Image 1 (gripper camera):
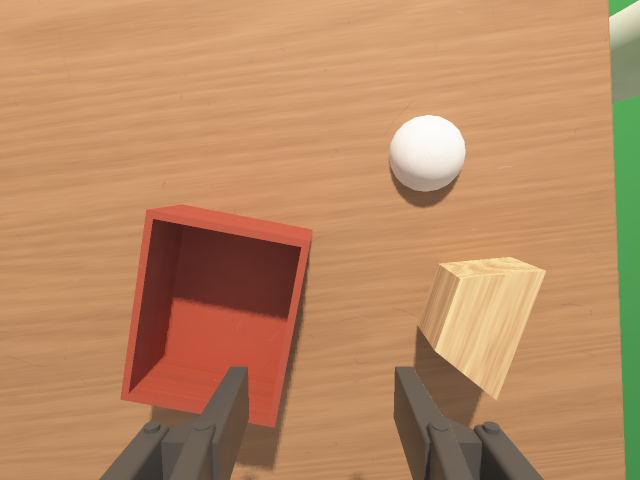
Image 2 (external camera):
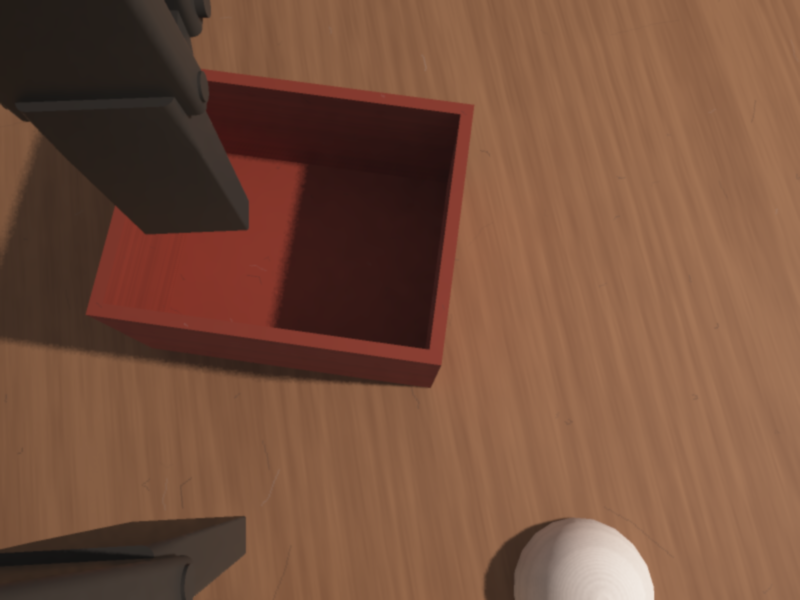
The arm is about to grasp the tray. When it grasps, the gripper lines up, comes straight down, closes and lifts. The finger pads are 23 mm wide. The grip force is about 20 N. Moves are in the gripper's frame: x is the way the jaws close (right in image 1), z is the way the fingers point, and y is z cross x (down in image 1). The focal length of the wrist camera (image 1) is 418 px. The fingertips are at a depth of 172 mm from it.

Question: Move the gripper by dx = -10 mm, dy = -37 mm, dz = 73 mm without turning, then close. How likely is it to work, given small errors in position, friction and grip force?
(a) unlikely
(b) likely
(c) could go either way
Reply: b

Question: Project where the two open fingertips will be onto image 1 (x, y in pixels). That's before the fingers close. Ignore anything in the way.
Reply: (251, 268) and (355, 268)

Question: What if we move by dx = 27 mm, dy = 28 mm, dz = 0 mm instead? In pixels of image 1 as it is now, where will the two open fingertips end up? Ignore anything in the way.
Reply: (314, 454) and (456, 454)

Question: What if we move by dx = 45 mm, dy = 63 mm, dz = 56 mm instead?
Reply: (348, 449) and (454, 449)

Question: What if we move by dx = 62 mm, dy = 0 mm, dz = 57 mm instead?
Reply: (379, 341) and (488, 341)

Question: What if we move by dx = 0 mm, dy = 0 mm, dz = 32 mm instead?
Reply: (259, 360) and (382, 360)
